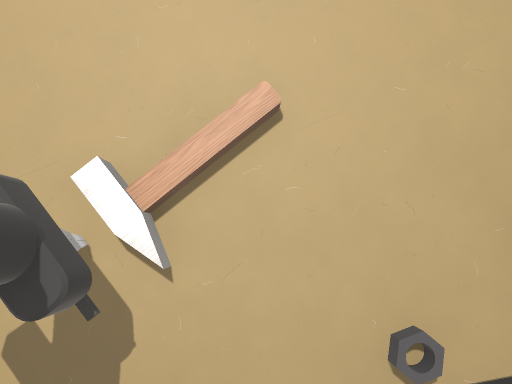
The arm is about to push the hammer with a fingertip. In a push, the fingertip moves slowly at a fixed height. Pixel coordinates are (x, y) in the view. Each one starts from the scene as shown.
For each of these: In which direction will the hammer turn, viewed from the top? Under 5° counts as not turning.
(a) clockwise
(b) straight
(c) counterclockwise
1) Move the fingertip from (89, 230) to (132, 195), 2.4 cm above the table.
b
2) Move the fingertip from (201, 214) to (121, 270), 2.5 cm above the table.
a
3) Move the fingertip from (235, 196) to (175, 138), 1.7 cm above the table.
c
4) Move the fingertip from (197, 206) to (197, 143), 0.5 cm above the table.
c
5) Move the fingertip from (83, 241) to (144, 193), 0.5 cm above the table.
b
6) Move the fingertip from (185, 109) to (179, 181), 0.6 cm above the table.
a
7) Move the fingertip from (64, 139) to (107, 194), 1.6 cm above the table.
c
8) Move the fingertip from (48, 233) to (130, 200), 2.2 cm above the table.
b
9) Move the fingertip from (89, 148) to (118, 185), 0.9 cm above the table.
b
